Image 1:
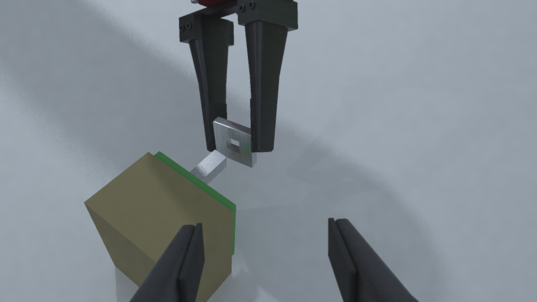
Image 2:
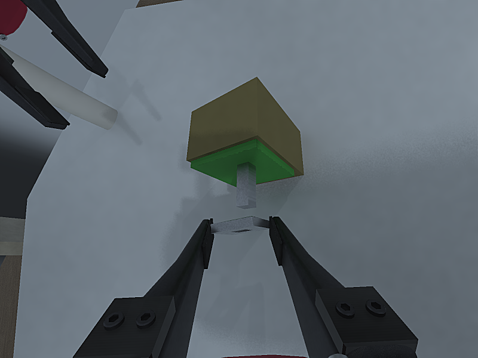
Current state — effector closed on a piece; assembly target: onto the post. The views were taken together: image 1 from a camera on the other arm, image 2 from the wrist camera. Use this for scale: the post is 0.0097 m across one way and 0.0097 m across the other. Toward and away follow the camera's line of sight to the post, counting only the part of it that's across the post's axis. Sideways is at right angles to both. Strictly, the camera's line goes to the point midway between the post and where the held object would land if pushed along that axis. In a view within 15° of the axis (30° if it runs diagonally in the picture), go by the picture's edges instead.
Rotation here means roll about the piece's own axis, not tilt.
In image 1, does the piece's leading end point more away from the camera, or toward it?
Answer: toward

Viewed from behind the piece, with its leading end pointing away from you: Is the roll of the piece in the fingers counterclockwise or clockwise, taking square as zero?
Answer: counterclockwise
